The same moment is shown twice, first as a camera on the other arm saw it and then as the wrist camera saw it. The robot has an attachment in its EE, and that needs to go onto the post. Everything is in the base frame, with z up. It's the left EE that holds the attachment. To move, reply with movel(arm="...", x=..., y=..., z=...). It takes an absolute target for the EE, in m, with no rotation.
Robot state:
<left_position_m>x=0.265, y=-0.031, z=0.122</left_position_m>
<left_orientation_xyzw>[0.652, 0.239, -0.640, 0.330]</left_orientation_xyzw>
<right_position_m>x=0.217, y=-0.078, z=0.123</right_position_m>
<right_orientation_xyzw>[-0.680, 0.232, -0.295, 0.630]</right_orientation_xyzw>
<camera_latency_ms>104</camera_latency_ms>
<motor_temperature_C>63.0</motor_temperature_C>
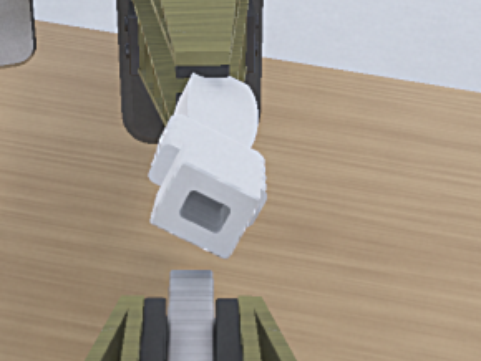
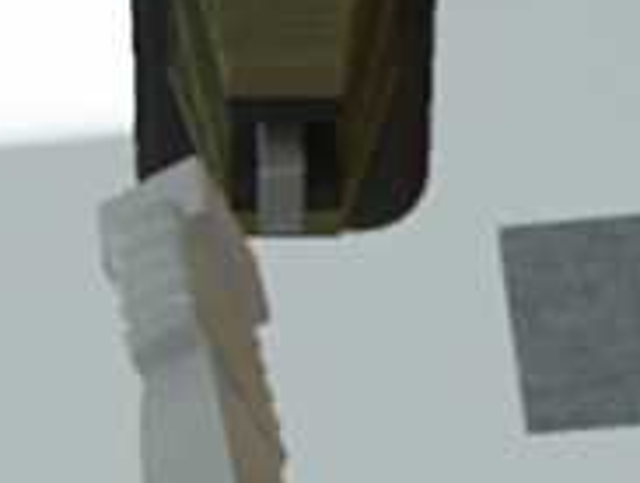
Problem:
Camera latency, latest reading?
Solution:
104 ms
